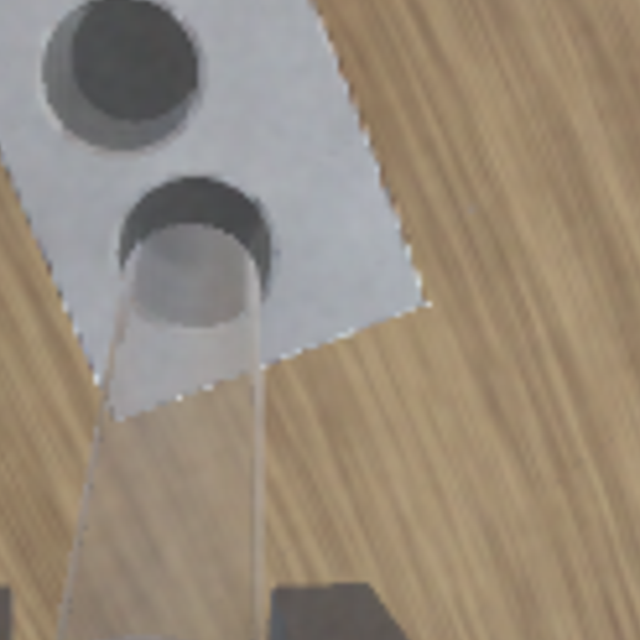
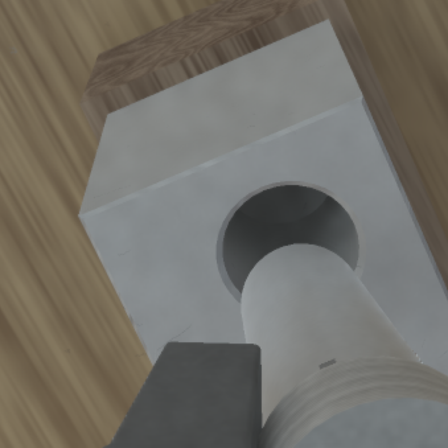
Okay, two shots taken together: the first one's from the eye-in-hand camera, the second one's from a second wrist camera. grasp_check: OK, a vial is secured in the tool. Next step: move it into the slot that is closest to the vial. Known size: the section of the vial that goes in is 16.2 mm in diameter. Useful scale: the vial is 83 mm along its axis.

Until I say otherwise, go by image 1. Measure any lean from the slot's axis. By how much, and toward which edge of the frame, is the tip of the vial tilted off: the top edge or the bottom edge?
14° toward the top edge

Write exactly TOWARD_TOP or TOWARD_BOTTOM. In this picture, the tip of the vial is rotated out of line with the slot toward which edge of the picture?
TOWARD_TOP

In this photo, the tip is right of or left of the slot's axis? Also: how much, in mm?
0.3 mm left
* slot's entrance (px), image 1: (195, 254)
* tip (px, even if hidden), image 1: (190, 283)
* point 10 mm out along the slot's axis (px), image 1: (193, 271)
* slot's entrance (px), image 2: (291, 252)
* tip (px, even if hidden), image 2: (301, 303)
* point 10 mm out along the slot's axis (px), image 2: (295, 280)
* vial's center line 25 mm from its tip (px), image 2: (319, 346)
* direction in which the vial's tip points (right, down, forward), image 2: [0.01, 0.02, 1.00]
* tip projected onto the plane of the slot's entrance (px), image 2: (293, 253)
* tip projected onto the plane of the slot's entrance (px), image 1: (192, 253)
